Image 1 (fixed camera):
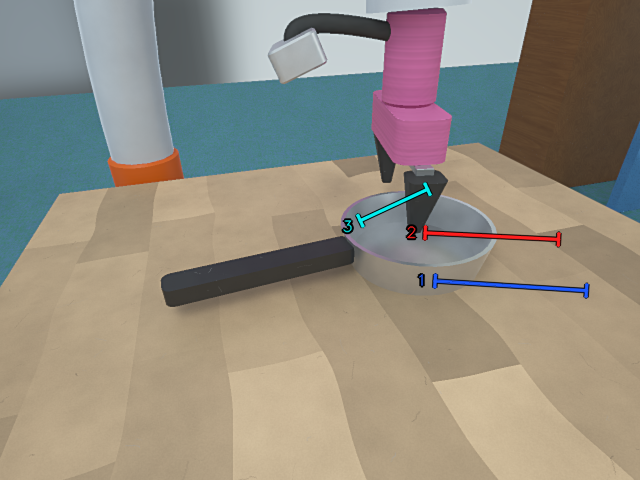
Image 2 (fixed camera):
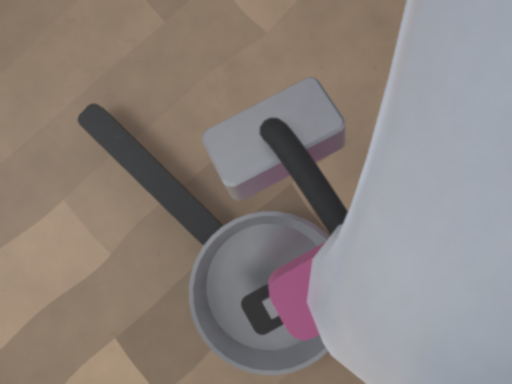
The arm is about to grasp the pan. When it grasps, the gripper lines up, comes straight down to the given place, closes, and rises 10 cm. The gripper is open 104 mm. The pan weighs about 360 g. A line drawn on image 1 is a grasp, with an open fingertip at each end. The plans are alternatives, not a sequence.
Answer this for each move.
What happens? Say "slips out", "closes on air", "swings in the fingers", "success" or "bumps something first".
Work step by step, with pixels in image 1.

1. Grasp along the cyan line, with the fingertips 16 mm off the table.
Open fingertips: (360, 220) and (427, 189)
Way in: a finger hits the pan at (356, 203).
Answer: bumps something first

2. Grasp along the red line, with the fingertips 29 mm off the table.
Open fingertips: (425, 232) and (558, 239)
Way in: clear.
The fingers overlap it by 4 mm from their tips.
Width at the pads: 4 mm
Once gripped, the pads press on it about 15° from head-on.
Weight: about 360 g
Center of mass: (398, 247), 74 mm horizontally from the middle of where it's gripped
That's more twist than the pads can resist.
Answer: swings in the fingers
